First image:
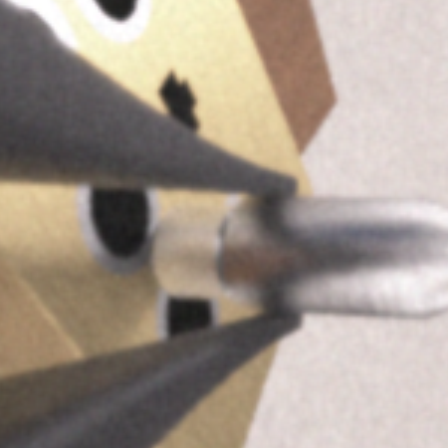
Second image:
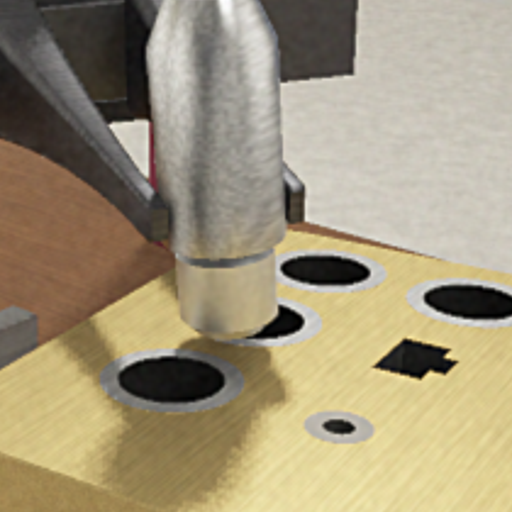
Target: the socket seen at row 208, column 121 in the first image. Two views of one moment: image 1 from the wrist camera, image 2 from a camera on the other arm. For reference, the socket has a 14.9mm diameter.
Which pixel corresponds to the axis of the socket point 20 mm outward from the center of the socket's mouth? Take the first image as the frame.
(246, 197)
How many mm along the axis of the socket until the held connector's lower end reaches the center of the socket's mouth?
2.8 mm
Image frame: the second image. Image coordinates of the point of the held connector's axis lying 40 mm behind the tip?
(212, 55)
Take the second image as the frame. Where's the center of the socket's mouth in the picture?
(255, 319)
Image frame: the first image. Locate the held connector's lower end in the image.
(167, 250)
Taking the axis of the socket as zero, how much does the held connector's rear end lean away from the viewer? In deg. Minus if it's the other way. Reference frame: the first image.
0
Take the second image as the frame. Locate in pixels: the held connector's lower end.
(229, 324)
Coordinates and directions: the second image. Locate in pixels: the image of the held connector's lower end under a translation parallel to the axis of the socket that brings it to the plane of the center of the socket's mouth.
(228, 342)
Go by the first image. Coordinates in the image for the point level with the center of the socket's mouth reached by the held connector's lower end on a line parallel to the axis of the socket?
(151, 251)
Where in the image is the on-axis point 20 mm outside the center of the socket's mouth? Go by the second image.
(260, 194)
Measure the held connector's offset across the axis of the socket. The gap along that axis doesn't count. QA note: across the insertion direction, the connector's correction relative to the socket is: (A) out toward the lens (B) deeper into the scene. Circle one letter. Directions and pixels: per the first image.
A
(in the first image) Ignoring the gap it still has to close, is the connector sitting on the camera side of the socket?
No
